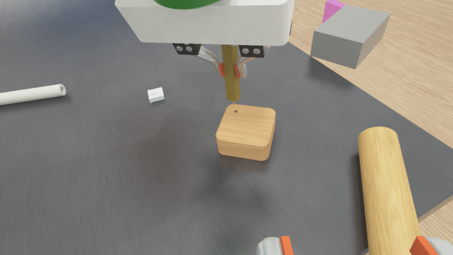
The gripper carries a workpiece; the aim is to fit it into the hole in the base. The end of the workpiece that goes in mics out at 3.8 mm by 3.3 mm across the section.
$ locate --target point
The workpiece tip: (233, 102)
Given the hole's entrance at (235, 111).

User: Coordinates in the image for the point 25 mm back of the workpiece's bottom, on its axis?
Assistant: (232, 80)
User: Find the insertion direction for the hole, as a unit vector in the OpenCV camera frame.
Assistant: [0.09, 0.70, 0.71]
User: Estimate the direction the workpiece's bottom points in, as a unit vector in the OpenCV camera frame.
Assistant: [0.08, 0.77, 0.63]
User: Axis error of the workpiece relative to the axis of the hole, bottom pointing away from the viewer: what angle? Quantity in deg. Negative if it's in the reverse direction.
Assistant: -6
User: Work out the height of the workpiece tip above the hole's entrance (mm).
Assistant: 11.0
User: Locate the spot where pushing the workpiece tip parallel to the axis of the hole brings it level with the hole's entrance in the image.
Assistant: (234, 110)
